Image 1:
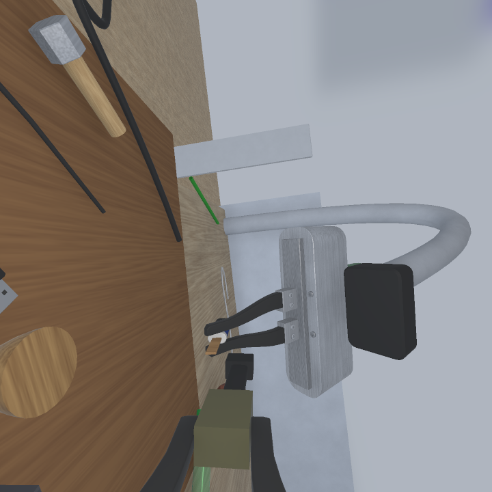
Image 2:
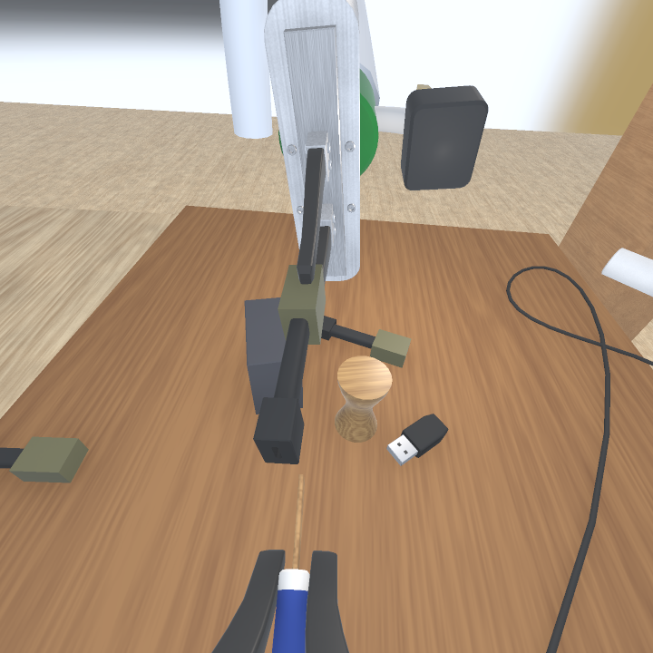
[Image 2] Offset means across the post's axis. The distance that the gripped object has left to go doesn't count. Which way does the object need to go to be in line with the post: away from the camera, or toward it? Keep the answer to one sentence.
It needs to go away from the camera.

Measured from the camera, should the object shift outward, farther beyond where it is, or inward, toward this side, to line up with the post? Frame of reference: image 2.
Outward

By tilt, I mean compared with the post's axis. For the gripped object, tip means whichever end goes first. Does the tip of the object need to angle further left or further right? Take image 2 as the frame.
Further right

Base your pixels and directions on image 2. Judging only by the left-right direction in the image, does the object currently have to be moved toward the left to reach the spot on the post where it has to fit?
No

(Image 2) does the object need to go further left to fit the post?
no

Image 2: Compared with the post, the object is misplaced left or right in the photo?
Left
